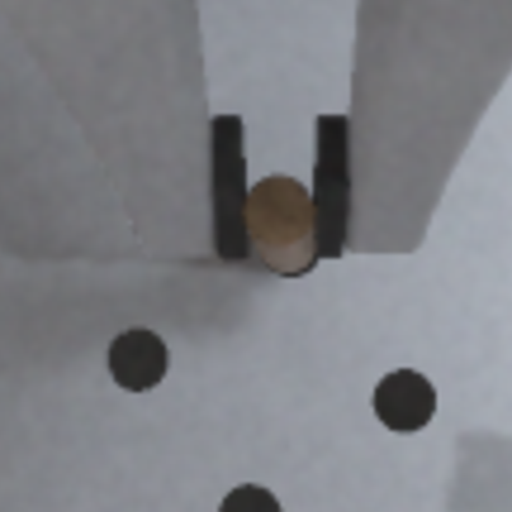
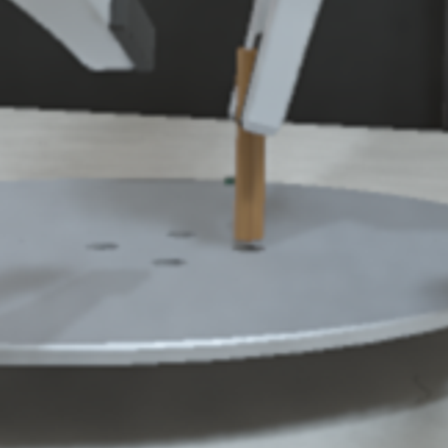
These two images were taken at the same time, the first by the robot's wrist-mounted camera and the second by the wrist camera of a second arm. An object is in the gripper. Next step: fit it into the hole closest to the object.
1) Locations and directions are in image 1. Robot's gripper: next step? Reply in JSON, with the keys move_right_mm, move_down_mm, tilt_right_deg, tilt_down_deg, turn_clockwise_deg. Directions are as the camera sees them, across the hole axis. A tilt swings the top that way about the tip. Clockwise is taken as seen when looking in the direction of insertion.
{"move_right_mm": 0.3, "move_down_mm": 0.0, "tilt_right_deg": 1, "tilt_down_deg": 0, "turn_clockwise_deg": 0}
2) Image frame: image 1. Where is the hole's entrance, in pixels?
(290, 245)
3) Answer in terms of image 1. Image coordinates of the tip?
(287, 244)
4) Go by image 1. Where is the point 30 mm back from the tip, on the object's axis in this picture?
(278, 211)
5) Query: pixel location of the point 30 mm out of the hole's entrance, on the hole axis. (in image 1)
(288, 211)
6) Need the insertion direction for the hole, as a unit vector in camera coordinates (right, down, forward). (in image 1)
[0.02, 0.09, 1.00]
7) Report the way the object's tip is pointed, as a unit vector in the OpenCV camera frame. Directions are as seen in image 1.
[0.04, 0.08, 1.00]
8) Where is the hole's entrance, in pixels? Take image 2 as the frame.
(248, 248)
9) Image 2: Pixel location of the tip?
(248, 239)
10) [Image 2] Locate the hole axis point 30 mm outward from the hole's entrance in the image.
(253, 64)
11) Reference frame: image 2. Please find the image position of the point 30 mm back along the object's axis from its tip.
(252, 54)
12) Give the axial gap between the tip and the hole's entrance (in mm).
1.5 mm
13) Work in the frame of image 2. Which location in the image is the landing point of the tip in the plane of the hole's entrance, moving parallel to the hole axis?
(248, 248)
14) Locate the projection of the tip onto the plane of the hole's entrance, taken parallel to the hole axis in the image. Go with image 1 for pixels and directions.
(287, 246)
